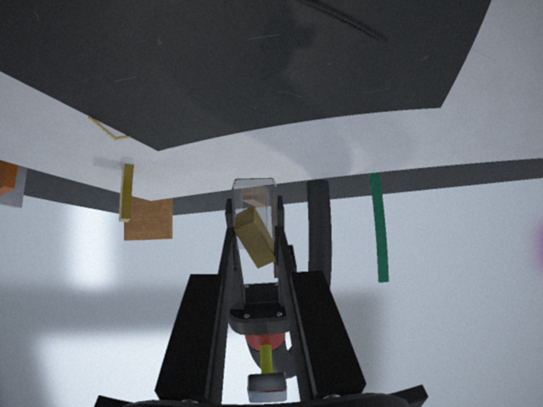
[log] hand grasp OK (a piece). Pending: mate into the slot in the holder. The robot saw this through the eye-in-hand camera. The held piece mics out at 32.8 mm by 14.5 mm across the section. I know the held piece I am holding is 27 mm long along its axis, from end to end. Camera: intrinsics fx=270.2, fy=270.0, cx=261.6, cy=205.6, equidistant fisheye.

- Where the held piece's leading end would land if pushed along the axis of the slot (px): (255, 225)
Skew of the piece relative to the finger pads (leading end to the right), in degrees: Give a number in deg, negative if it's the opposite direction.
0
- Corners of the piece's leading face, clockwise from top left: (236, 214), (253, 205), (274, 241), (256, 249)
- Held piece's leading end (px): (255, 228)
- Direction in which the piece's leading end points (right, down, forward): [-0.04, -0.35, 0.94]
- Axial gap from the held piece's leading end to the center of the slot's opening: 5 mm
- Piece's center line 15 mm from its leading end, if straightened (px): (255, 237)
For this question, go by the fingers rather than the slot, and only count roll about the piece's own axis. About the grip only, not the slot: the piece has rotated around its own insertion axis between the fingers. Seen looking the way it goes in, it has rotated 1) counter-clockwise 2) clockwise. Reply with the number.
1
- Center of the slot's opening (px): (255, 218)
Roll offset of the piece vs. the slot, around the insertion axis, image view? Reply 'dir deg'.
ccw 26
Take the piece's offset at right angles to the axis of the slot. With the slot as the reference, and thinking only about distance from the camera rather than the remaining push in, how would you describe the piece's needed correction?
Closer to the camera
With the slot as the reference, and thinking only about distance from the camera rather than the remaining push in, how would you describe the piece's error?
Further from the camera than the target
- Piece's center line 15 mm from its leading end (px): (255, 237)
